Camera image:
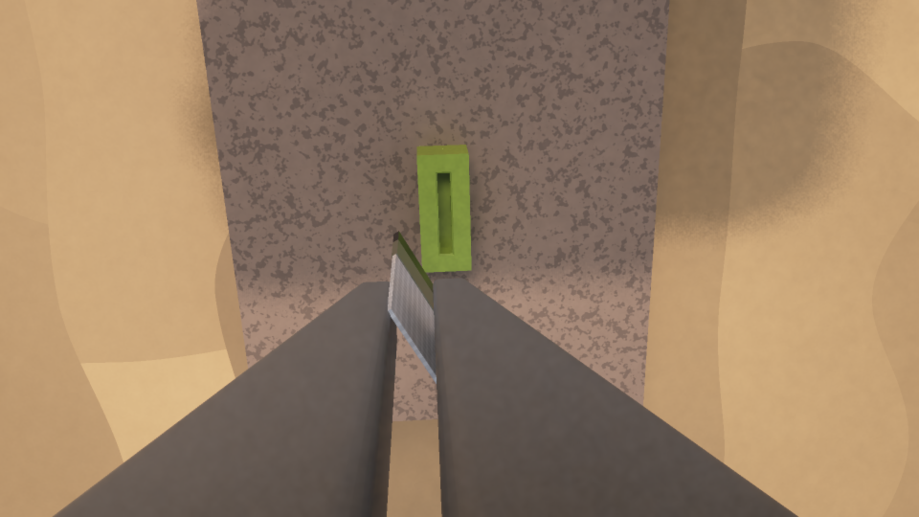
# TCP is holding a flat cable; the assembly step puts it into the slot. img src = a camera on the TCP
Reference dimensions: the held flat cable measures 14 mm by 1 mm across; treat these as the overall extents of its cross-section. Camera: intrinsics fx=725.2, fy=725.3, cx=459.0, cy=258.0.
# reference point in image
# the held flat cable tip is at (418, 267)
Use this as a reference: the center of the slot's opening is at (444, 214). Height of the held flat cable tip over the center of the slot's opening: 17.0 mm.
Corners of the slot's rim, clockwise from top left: (436, 173), (449, 173), (452, 253), (440, 254)
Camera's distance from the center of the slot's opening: 13.3 cm
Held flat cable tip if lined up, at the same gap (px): (447, 243)
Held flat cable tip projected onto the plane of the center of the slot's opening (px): (419, 235)
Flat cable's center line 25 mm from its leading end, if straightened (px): (417, 333)

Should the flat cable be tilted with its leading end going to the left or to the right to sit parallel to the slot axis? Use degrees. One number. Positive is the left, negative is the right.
0

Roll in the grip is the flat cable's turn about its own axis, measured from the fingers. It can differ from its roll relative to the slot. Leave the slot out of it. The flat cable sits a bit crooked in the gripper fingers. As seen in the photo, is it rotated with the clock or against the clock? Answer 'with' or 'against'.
against

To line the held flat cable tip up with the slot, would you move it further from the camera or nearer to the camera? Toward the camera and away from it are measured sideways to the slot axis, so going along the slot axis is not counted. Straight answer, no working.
Nearer

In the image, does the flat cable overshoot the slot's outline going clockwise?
No.

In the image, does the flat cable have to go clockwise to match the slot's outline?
Yes.

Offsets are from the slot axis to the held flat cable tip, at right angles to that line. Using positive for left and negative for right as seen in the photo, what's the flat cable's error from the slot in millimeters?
+4.9 mm

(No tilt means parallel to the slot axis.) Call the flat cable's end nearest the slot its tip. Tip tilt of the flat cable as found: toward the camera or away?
As found, the tip is tilted 2° toward the camera.

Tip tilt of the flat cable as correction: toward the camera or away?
As correction, the tip should be tilted 2° away from the camera.
